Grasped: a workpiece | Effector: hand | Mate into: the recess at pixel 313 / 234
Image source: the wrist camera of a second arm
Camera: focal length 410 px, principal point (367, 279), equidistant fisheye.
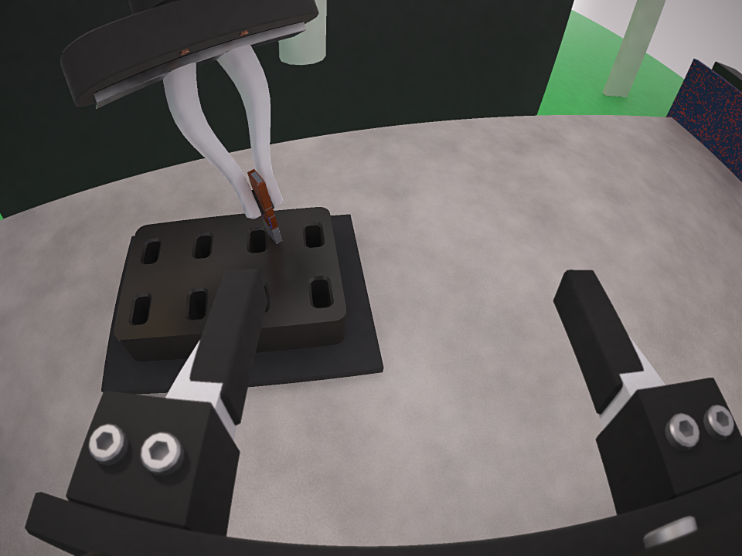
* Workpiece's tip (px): (274, 236)
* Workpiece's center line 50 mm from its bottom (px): (256, 178)
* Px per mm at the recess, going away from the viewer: 1.1
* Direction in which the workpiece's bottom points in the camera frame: [0.02, 0.54, 0.84]
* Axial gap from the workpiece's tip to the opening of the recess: 0.0025 m
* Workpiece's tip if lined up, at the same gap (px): (313, 231)
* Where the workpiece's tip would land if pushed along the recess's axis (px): (274, 239)
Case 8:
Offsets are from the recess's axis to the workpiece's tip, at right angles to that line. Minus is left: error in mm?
-24.7 mm
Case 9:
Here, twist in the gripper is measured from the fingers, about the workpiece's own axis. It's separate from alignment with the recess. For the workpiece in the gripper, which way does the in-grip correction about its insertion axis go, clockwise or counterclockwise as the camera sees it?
counterclockwise
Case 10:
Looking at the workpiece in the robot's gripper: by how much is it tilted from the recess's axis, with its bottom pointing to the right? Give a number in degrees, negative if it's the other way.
6
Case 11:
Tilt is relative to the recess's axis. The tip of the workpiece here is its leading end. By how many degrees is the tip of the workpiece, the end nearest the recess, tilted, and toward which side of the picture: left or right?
6° to the right
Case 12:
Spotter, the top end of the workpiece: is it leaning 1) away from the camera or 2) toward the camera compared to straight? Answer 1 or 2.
2
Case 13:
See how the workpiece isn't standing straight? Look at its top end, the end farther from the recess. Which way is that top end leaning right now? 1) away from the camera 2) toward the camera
2
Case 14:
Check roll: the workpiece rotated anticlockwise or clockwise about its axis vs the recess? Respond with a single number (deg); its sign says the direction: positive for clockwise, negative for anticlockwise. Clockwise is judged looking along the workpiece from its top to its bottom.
-26
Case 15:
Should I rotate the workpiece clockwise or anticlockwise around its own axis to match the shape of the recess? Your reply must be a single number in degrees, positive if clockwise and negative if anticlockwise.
26
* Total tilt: 8°
